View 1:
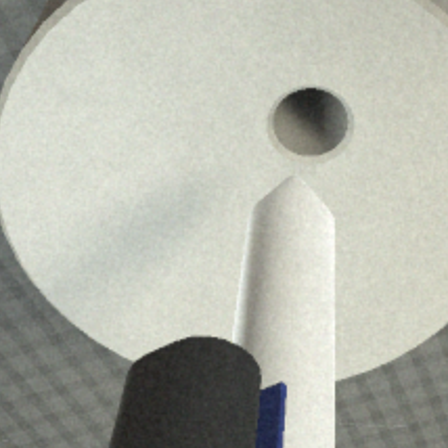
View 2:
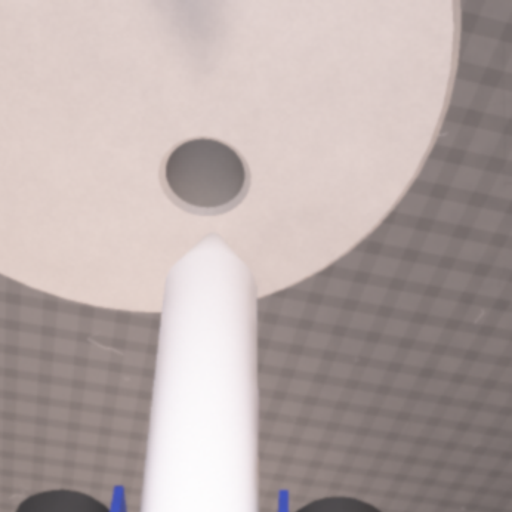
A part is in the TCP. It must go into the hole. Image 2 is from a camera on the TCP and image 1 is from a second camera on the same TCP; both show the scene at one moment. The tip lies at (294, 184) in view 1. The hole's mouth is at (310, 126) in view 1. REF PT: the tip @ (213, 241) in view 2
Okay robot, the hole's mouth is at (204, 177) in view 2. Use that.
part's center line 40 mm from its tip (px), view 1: (283, 346)
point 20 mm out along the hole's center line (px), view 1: (313, 183)
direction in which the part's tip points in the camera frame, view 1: [0.00, -0.67, 0.74]
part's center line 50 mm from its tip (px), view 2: (201, 478)
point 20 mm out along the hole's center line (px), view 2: (198, 245)
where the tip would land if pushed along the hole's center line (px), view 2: (219, 166)
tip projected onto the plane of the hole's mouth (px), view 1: (292, 121)

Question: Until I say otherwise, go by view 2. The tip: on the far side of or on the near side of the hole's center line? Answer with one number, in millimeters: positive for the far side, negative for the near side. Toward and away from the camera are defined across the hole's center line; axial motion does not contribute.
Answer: -3

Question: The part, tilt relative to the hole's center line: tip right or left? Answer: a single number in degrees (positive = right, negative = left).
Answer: -1.0

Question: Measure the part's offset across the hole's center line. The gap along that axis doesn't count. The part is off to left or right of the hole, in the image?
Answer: Right

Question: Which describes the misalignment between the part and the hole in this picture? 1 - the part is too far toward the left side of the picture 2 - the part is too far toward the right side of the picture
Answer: 2

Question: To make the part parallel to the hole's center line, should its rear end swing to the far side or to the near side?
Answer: far side

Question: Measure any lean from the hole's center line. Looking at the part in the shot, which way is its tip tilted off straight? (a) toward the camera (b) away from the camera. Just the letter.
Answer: b
